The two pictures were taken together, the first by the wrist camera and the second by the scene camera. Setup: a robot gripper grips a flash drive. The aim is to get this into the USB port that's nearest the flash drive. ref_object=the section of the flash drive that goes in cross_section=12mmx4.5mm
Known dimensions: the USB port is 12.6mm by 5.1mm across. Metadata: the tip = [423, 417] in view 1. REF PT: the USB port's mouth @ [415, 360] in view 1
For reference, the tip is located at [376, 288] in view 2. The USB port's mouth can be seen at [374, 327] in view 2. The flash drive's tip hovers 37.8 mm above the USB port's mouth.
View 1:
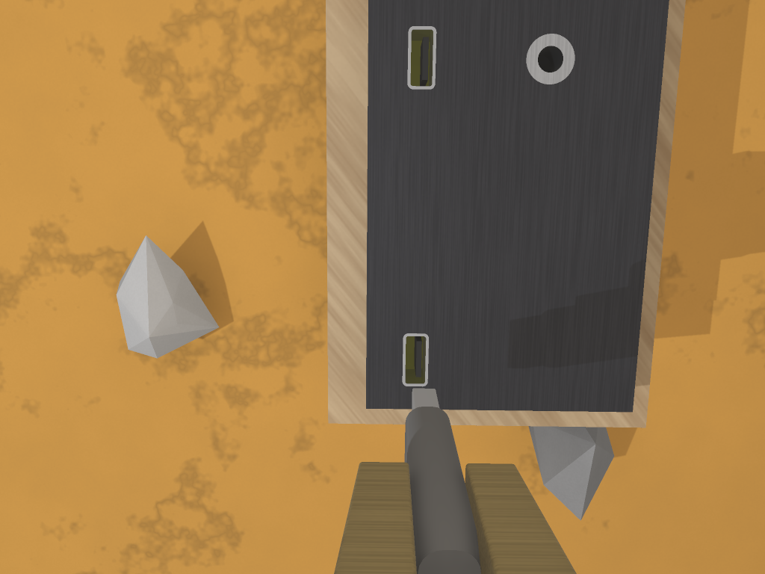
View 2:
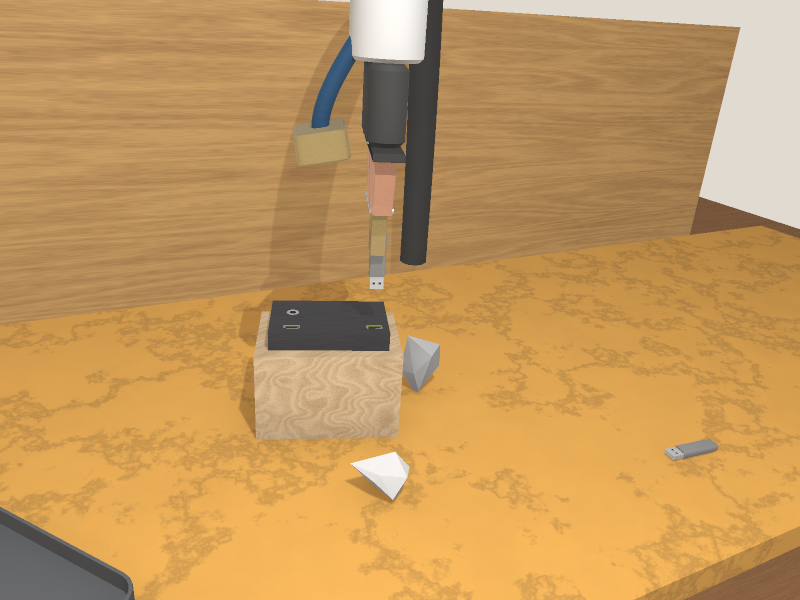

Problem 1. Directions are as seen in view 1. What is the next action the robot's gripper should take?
It's lined up and straight, so slide it straight in.
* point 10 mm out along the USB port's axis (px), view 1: [417, 372]
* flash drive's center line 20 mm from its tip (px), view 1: [429, 465]
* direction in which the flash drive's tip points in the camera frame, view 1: [0.01, -0.17, 0.98]
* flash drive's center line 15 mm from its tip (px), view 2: [376, 272]
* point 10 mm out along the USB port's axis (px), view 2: [374, 317]
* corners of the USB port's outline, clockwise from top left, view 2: [367, 325], [381, 325], [381, 328], [367, 328]
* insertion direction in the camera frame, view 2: [-0.06, 0.91, 0.40]
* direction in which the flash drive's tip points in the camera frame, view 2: [-0.06, 0.91, 0.41]
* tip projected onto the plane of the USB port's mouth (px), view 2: [374, 327]
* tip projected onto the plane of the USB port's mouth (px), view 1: [414, 359]
